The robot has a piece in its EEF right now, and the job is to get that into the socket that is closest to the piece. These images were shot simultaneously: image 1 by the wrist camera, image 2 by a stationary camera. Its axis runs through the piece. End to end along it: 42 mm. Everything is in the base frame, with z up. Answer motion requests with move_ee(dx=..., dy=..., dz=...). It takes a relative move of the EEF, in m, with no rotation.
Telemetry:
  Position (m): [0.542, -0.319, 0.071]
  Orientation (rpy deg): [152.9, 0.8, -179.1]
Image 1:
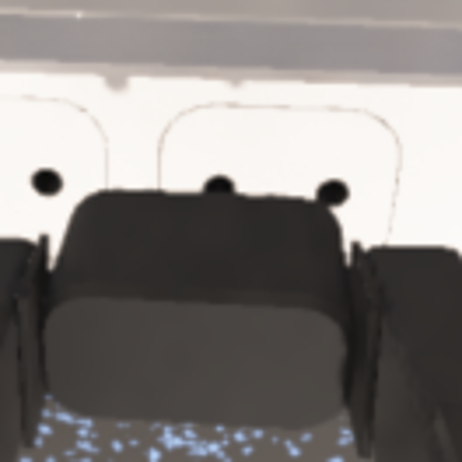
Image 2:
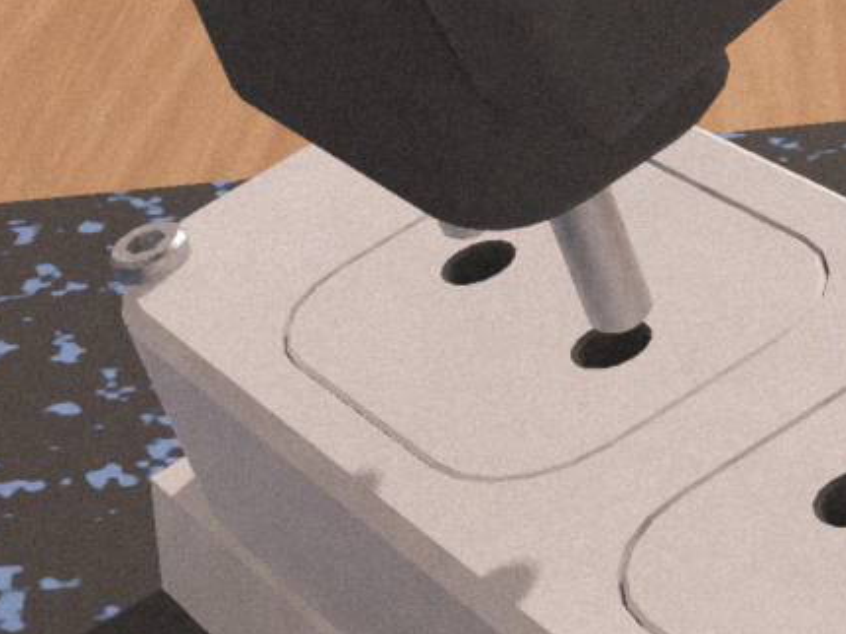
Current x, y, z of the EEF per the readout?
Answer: [0.542, -0.319, 0.071]

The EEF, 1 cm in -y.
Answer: move_ee(dx=0.000, dy=-0.010, dz=0.000)
